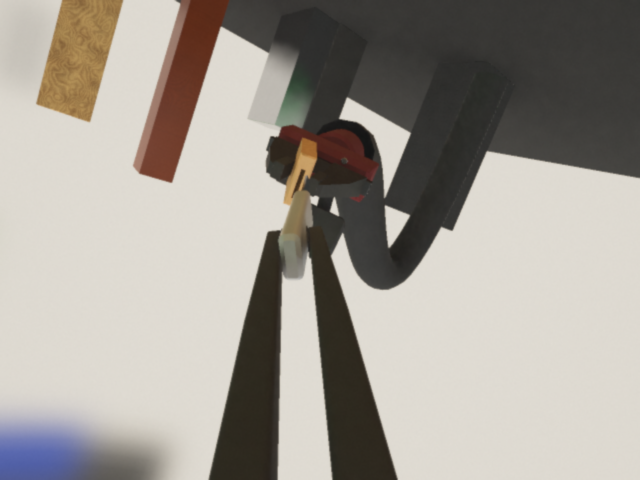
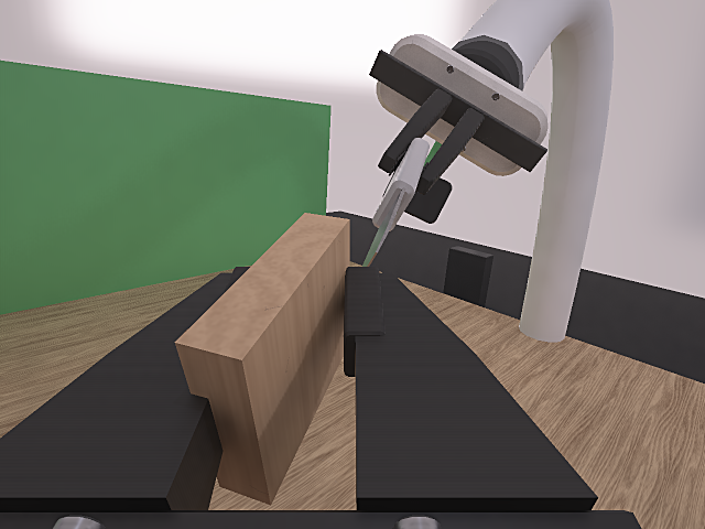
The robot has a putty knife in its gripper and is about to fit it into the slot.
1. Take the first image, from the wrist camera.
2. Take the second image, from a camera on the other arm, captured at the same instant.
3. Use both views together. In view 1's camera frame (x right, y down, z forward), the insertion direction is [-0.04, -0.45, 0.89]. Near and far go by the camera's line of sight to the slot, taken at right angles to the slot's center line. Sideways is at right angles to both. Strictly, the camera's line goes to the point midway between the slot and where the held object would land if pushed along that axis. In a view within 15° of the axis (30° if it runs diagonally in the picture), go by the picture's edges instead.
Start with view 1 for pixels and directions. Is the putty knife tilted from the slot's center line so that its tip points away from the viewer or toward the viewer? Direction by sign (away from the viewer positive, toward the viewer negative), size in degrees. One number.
+1
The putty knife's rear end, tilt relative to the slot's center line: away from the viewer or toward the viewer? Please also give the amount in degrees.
Toward, 1°
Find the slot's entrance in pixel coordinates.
[298, 184]
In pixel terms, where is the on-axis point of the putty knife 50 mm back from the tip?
[301, 216]
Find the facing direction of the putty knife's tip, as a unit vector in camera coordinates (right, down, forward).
[0.03, -0.43, 0.90]
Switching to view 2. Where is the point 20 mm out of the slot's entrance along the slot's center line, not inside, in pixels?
[355, 237]
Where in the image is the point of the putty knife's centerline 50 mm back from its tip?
[397, 196]
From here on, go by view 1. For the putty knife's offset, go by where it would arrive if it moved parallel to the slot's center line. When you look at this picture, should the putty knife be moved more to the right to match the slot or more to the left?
left
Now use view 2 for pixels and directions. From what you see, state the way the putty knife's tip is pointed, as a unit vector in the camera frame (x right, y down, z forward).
[-0.25, 0.52, -0.82]
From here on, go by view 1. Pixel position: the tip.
[309, 186]
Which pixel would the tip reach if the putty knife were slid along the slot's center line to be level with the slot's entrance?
[309, 179]
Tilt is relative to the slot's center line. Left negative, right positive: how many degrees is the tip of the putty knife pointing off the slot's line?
4°
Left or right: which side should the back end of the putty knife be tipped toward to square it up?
Right
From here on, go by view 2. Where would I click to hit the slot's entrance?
[329, 274]
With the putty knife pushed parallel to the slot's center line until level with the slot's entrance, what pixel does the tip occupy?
[350, 297]
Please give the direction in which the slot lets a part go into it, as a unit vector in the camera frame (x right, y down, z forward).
[-0.32, 0.51, -0.80]
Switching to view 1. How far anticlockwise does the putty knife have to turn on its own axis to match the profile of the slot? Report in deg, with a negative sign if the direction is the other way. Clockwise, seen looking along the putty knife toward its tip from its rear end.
-25
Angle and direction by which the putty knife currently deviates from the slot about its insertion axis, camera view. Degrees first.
25° counterclockwise
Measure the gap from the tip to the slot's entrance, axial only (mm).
15.0 mm
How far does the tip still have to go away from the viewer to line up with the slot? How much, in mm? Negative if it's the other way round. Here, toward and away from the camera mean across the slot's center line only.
+3.8
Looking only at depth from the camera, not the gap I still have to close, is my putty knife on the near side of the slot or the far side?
It's on the near side.
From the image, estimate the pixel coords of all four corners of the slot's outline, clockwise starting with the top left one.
[301, 168], [305, 170], [295, 199], [291, 197]
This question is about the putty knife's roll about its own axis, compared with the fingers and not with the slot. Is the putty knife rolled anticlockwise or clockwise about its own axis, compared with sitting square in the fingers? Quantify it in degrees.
0°
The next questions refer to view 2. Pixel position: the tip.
[368, 266]
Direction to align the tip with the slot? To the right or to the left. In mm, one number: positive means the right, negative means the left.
-7.3
